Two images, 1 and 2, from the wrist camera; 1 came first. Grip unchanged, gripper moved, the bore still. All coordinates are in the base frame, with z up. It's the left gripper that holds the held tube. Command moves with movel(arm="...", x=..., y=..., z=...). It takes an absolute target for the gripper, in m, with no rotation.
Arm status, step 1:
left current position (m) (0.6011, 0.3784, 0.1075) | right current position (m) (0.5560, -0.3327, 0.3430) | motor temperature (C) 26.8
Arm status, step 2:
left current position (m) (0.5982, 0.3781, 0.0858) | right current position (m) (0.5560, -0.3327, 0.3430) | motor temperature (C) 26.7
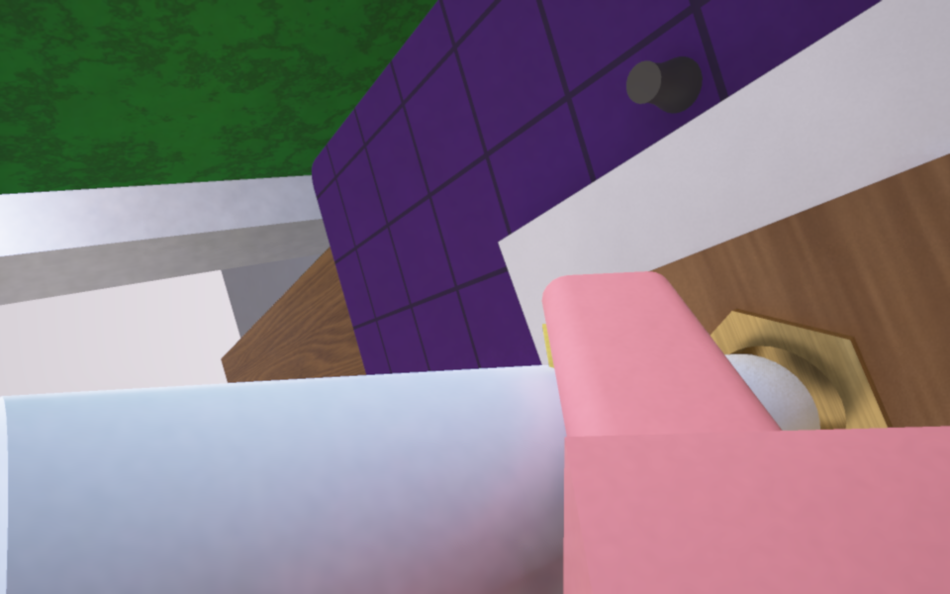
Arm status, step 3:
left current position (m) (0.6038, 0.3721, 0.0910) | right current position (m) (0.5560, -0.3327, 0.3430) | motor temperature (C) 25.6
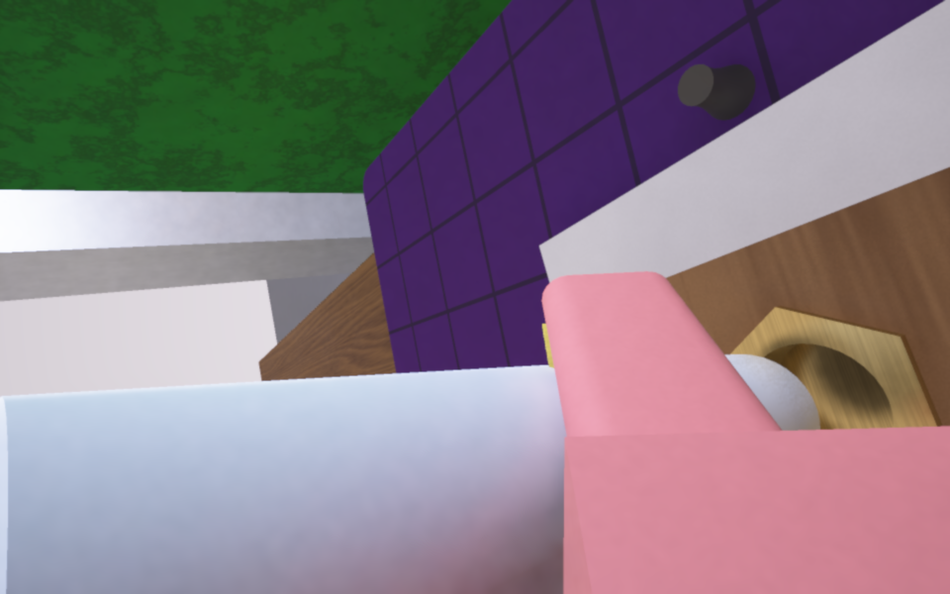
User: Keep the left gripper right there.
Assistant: movel(arm="left", x=0.6038, y=0.3721, z=0.0910)
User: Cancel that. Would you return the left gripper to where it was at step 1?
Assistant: movel(arm="left", x=0.6011, y=0.3784, z=0.1075)
